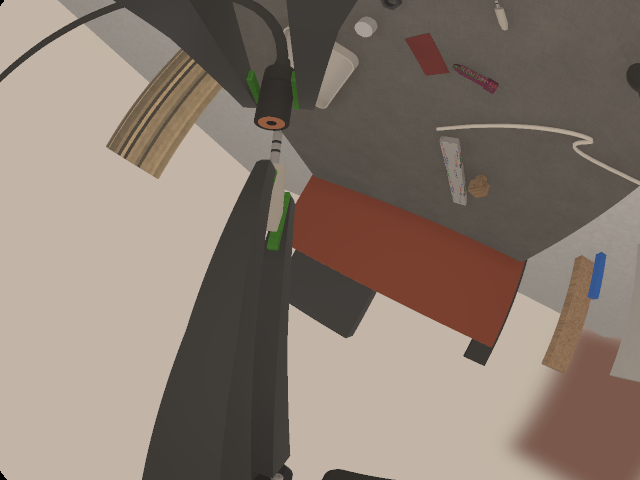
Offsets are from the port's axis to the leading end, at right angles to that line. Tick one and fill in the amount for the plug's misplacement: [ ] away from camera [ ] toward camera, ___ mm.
Away from camera, 6.3 mm
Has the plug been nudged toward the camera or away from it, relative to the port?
Away from it
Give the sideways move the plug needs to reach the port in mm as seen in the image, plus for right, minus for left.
-2.9 mm
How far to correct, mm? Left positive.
2.9 mm
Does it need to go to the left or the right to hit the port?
left
